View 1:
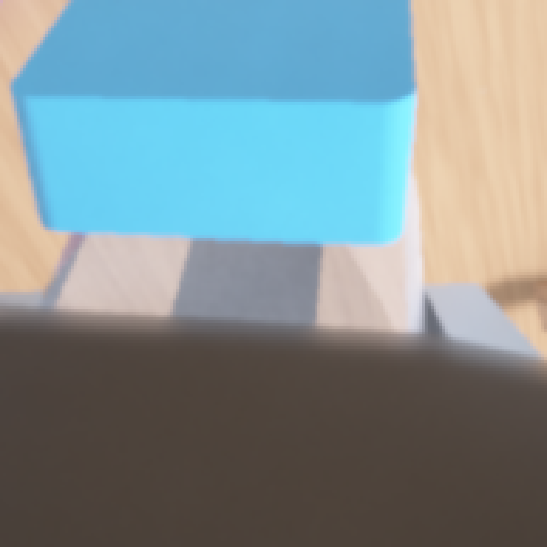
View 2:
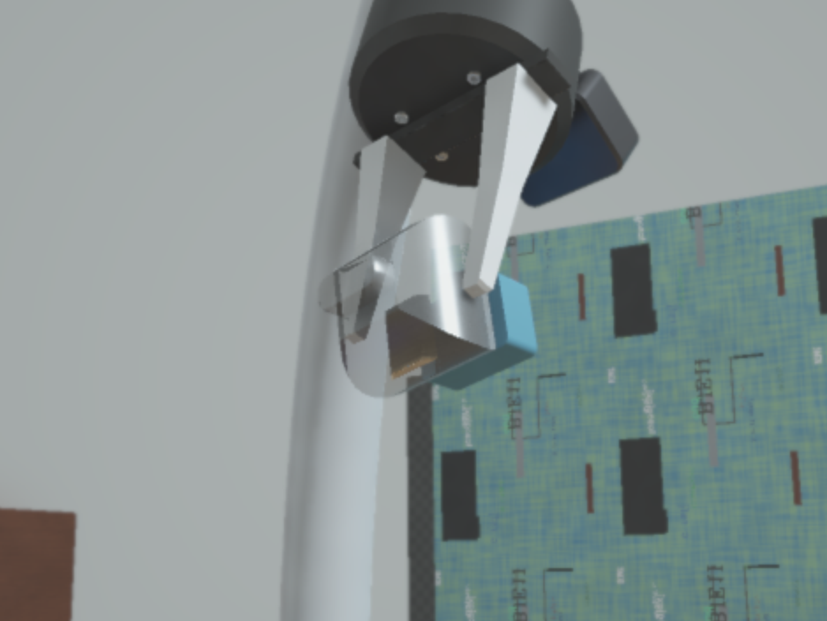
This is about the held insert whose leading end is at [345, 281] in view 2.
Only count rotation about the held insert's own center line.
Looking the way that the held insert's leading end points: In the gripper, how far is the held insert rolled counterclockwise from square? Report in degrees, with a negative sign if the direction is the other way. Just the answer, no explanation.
-6
